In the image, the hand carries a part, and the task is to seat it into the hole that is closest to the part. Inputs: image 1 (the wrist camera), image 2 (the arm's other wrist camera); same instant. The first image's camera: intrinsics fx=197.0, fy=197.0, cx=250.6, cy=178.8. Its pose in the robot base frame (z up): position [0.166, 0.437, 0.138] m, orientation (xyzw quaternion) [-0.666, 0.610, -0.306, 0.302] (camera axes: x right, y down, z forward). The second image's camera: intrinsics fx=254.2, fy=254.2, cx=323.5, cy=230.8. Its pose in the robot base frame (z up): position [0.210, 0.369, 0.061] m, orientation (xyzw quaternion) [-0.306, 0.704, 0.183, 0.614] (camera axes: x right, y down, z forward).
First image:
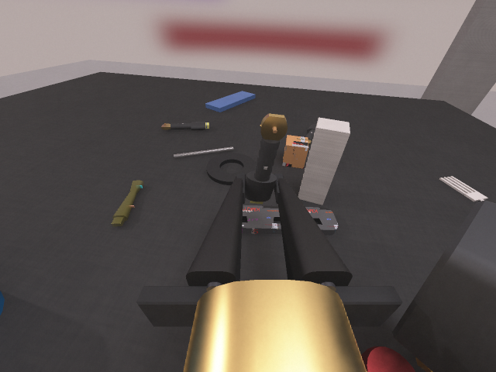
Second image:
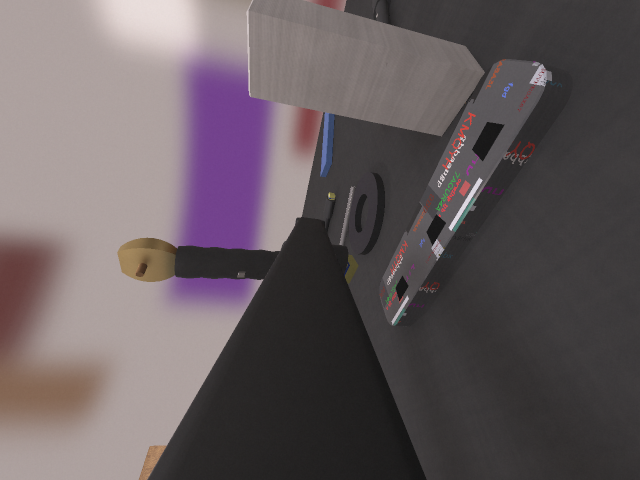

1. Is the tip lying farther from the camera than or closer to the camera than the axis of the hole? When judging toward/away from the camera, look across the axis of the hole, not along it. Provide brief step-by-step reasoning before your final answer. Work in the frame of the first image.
The first image: tip at x=256, y=200, hole at x=241, y=219
The second image: tip at x=351, y=268, hole at x=401, y=287
Let g be the gap along the axis, d the offset away from the first image's camera, and s the offset to the right in the first image
s ≈ 10.6 mm
In the first image it looks 14.0 mm out along the axis: 0.63 g + 0.77 d - 0.04 s = 14.0
In the second image it looks 17.9 mm out along the axis: 0.88 g + 0.31 d - 0.35 s = 17.9
Solving: g = 25.2 mm, d = -1.9 mm
=> closer

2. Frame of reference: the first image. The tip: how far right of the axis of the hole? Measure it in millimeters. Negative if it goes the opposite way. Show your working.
Tip at x=256, y=200, hole at x=241, y=219
Gap along the axis ≈ 25.2 mm
Pushed straight in, it lands at x=254, y=221
Its miss has a component of 12.7 px right
Scale that way ≈ 1.2 px/mm
Offset = 12.7 / 1.2 = 10.6 mm
=> +10.6

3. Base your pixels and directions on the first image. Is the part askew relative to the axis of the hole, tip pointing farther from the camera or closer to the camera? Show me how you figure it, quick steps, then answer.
Tip at x=256, y=200
50 mm back along its center line: x=268, y=148
If it were straight, that would be at x=260, y=140
The difference has a component of 6.7 px closer to the camera
At about 0.86 px/mm, that's 6.7 / 0.86 = 7.8 mm
Its back end leans asin(7.8 / 50) = 9° that way, so its tip points farther from the camera
=> farther

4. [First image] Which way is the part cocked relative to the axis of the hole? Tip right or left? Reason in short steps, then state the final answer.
Tip at x=256, y=200
50 mm back along its center line: x=268, y=148
If it were straight, that would be at x=260, y=140
The difference has a component of 7.6 px right
At about 1.73 px/mm, that's 7.6 / 1.73 = 4.4 mm
Its back end leans asin(4.4 / 50) = 5° that way, so its tip points left
=> left
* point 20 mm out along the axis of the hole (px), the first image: x=242, y=202
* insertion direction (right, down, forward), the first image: [-0.04, 0.78, 0.63]
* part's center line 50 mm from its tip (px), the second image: x=204, y=262
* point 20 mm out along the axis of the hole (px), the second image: x=356, y=283
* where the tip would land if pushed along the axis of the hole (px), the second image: x=413, y=274

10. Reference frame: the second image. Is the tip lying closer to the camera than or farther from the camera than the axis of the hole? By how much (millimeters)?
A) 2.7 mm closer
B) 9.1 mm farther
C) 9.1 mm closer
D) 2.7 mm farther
C

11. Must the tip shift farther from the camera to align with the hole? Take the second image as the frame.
yes
